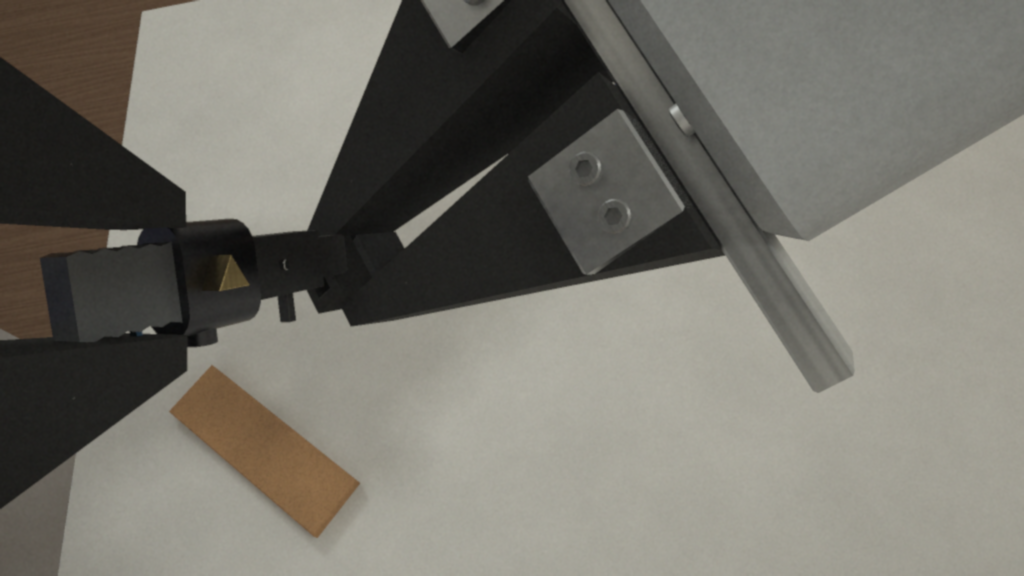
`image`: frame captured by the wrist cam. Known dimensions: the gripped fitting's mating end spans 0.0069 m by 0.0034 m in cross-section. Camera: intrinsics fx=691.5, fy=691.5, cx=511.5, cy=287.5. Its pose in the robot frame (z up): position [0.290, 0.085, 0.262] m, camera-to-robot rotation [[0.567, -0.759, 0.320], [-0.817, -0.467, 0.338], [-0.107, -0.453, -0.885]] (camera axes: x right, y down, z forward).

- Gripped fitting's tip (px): x=339, y=253
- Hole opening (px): x=315, y=276
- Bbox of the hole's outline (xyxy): [301, 254, 329, 298]
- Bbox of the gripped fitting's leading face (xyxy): [331, 236, 347, 270]
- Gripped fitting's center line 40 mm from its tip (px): x=135, y=287
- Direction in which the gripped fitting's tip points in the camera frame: [0.43, -0.15, 0.89]
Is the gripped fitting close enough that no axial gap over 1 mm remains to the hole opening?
Yes
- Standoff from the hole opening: 0 mm
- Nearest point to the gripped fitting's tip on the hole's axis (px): x=313, y=276
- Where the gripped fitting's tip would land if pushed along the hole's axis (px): x=341, y=253
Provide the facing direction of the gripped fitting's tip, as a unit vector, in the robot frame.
[0.64, 0.02, -0.76]
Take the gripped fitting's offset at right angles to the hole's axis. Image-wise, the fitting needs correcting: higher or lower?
Lower
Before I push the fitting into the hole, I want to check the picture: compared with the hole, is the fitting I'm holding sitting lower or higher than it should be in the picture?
higher
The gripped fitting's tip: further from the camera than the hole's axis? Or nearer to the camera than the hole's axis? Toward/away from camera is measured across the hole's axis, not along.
Nearer
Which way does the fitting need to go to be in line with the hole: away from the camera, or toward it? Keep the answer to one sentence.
It needs to go away from the camera.
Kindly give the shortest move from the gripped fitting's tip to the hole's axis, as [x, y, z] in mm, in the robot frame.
[-5.1, 4.5, -5.3]
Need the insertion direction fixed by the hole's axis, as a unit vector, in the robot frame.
[0.67, -0.11, -0.73]
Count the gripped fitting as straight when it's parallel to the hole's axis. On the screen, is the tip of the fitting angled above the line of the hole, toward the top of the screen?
Yes
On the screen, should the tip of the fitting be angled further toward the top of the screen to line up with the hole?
No
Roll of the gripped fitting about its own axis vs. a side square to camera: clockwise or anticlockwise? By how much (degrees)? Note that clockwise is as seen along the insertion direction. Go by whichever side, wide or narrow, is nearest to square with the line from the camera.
Clockwise, 6 deg
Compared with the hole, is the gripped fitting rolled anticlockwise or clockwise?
Clockwise
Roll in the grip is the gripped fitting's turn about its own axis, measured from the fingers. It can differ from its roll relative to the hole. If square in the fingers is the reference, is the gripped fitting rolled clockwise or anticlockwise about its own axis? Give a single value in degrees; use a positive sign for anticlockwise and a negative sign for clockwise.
0
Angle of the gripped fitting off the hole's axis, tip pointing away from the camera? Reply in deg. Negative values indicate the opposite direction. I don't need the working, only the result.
8
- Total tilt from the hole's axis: 8 deg
